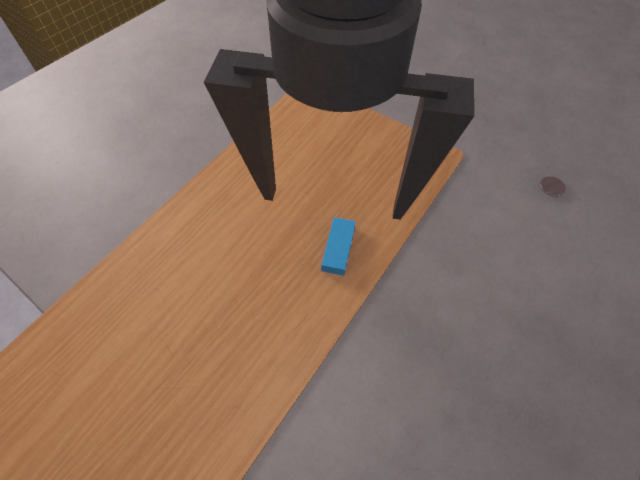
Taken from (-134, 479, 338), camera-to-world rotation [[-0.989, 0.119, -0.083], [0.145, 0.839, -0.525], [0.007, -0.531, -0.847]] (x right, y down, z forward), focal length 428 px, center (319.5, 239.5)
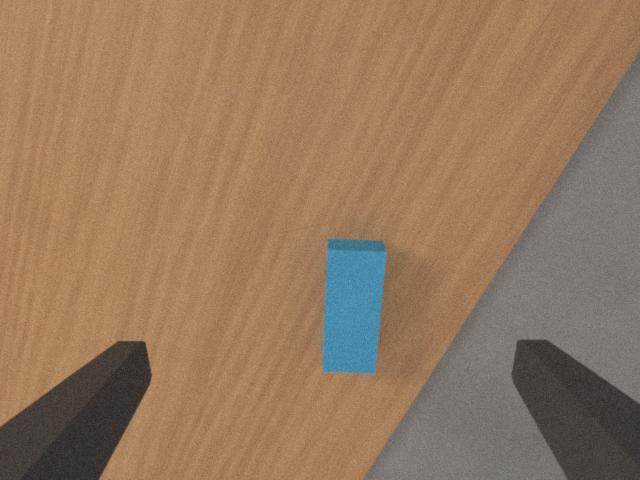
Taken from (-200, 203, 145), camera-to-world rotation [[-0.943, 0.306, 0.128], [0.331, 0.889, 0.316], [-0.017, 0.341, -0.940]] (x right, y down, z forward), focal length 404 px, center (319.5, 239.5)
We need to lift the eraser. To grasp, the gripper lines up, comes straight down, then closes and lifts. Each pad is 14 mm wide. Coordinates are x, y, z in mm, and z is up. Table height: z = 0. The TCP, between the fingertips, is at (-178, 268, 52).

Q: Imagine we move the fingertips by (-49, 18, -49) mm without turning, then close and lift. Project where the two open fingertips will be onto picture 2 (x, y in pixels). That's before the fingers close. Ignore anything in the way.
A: (333, 284) and (594, 282)

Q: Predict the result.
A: A finger hits the eraser on the way in.

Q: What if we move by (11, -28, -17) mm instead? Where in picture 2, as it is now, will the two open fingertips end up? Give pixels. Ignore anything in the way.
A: (96, 259) and (432, 256)

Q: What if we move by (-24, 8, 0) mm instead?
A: (239, 359) and (607, 358)

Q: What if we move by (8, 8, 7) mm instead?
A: (125, 406) and (502, 405)

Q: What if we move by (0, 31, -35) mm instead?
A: (224, 367) and (488, 366)

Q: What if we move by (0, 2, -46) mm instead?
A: (200, 289) and (461, 287)
